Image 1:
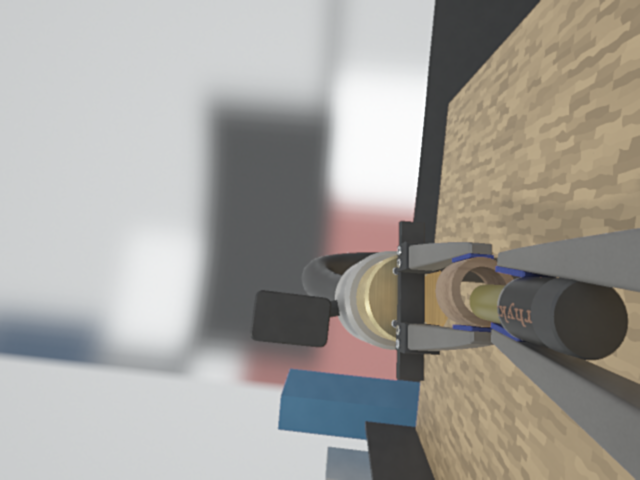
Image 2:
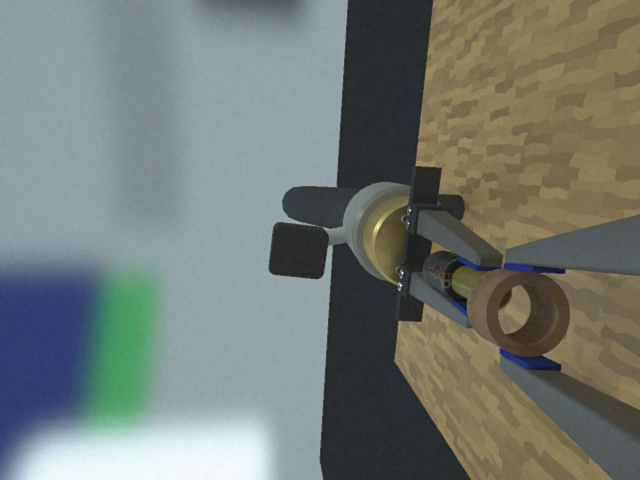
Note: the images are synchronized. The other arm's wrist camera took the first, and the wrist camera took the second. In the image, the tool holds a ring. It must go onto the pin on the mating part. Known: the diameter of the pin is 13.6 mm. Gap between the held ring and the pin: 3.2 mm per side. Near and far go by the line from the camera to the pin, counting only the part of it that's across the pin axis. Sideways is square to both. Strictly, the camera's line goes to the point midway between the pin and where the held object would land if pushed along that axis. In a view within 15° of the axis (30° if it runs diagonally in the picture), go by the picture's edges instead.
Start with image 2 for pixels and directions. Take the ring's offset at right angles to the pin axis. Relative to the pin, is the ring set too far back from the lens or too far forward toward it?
Too far back from the lens, 3 mm.

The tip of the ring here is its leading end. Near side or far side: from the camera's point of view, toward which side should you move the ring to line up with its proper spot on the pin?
Near side

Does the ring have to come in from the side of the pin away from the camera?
Yes

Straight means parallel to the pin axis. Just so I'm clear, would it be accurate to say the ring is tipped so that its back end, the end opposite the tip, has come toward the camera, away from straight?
Yes

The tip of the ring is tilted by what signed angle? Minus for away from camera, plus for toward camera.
-4°

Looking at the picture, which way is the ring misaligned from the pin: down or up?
Down

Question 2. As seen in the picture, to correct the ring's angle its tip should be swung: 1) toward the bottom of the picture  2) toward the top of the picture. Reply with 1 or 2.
2

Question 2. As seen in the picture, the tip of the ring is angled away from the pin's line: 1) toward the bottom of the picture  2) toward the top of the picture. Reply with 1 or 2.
1
